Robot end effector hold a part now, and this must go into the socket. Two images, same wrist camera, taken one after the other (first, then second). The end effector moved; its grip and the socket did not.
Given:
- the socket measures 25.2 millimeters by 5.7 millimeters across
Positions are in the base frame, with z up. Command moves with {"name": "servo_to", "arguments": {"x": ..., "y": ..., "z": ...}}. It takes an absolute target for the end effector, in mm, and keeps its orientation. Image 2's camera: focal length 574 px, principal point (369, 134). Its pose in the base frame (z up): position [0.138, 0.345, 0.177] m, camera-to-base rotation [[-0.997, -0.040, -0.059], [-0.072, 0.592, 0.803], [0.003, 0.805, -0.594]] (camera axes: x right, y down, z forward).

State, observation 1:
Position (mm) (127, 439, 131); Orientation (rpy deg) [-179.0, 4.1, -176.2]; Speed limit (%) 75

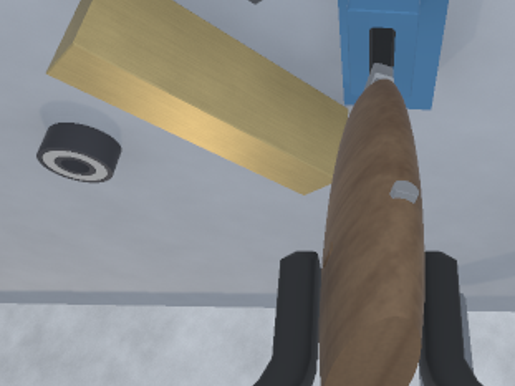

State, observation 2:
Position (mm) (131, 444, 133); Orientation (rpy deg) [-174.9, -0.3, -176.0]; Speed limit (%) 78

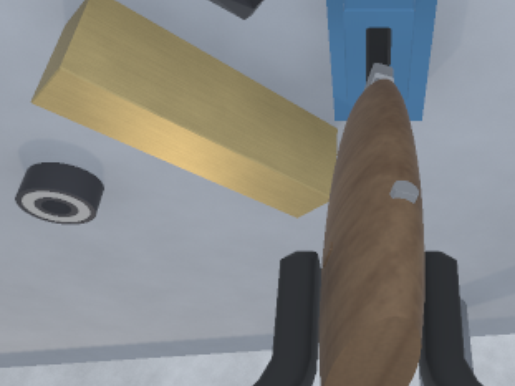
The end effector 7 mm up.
{"name": "servo_to", "arguments": {"x": 131, "y": 444, "z": 140}}
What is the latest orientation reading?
[-174.9, -0.3, -176.0]
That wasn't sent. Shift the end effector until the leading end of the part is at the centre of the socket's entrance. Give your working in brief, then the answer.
Now at (131, 444, 133)
Move by (-3, 0, -13)
x: 131 - 3 = 128
y: 444 + 0 = 444
z: 133 - 13 = 120
Answer: {"name": "servo_to", "arguments": {"x": 128, "y": 444, "z": 120}}
